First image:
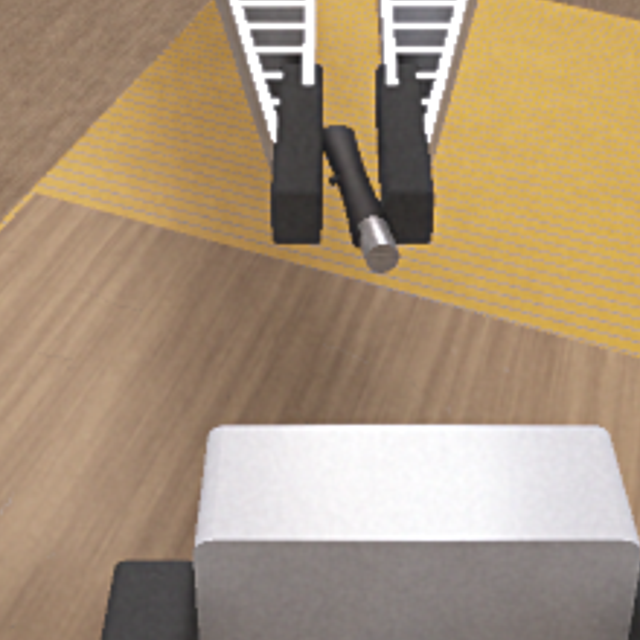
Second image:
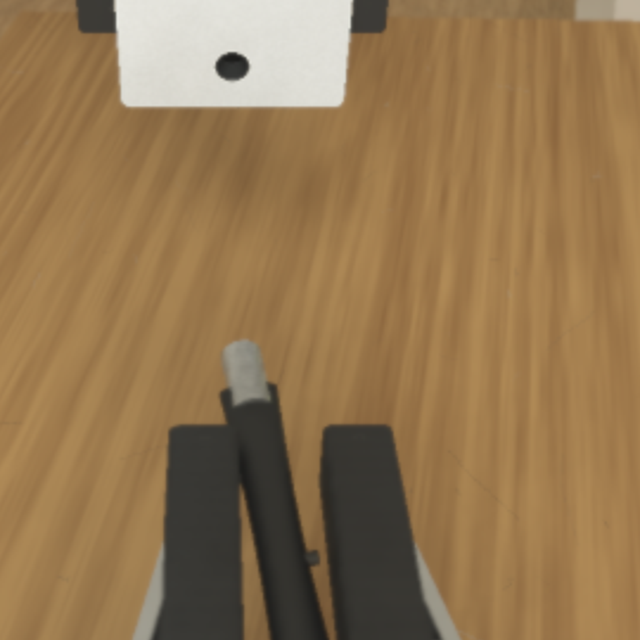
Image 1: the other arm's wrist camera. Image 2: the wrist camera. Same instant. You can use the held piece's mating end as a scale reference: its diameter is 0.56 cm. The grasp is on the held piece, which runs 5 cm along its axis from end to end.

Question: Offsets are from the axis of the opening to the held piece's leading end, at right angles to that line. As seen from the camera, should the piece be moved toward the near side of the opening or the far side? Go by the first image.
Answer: near

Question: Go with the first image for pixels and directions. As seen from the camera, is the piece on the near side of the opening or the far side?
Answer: far

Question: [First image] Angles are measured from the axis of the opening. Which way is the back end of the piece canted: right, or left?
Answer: It's canted left.

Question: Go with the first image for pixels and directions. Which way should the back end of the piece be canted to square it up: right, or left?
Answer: It should be canted right.

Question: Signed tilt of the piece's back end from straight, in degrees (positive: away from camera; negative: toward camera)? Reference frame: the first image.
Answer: +4°

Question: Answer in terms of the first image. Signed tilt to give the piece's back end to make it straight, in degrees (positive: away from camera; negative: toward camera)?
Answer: -4°
